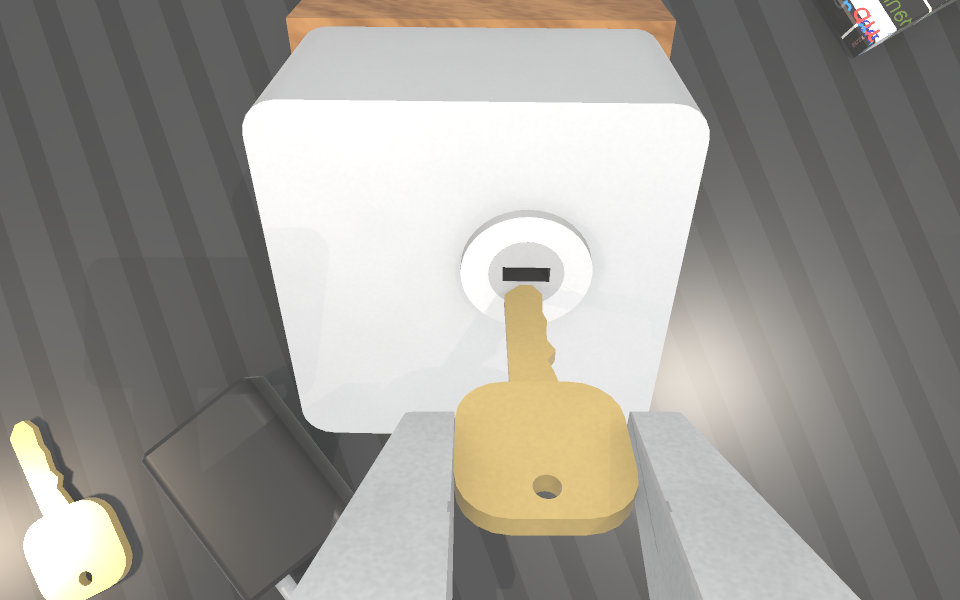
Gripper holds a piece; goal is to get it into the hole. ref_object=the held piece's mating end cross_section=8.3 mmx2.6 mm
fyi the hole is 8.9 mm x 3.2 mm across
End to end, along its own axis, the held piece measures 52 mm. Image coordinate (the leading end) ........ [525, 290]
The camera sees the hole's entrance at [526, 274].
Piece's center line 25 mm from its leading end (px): [534, 381]
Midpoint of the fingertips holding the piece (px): [541, 423]
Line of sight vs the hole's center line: 35°
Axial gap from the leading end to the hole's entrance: 0 mm
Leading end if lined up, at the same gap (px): [526, 275]
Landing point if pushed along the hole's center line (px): [525, 289]
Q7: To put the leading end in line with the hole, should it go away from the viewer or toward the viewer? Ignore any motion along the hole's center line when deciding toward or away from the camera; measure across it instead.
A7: Toward
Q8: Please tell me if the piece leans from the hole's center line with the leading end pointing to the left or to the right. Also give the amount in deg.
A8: 2° left
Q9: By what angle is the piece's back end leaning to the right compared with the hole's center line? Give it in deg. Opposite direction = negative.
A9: 2
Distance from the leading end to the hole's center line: 4 mm
